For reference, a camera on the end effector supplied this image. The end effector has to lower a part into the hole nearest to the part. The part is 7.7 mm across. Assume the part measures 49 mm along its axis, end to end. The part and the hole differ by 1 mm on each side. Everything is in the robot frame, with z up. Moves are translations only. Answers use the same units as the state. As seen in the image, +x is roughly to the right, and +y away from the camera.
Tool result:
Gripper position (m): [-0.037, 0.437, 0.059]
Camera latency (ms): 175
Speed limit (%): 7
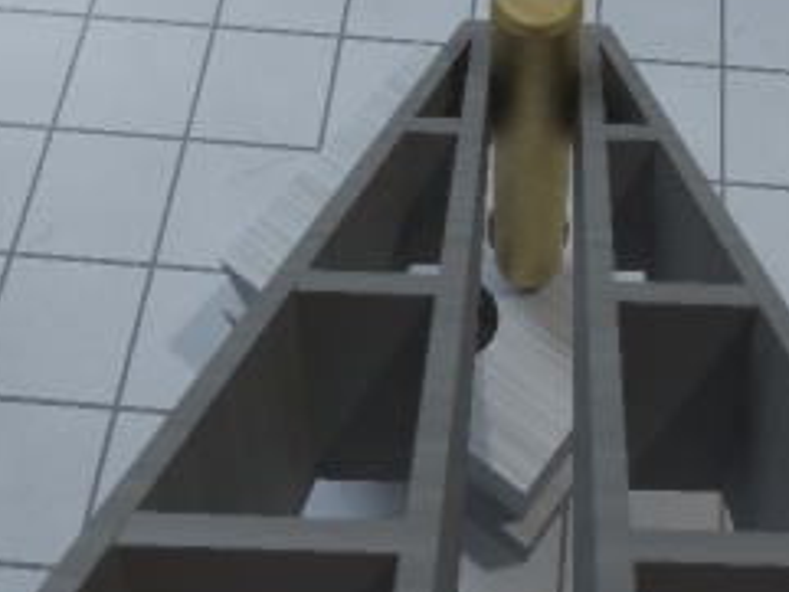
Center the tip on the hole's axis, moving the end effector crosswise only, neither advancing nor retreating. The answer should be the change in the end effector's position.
[0.000, 0.004, 0.000]
